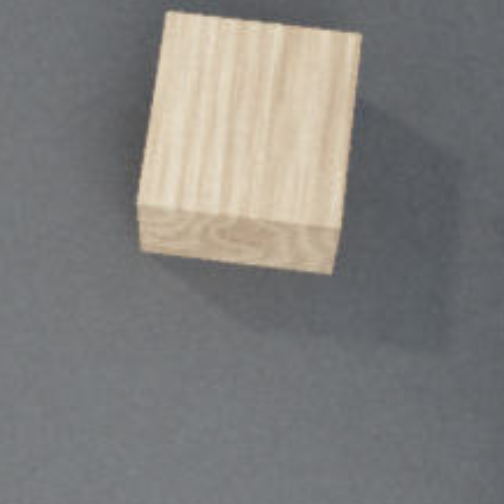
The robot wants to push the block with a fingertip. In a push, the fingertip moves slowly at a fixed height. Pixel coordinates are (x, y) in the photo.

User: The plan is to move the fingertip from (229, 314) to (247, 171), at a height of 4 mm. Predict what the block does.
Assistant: It slides along with almost no turn.
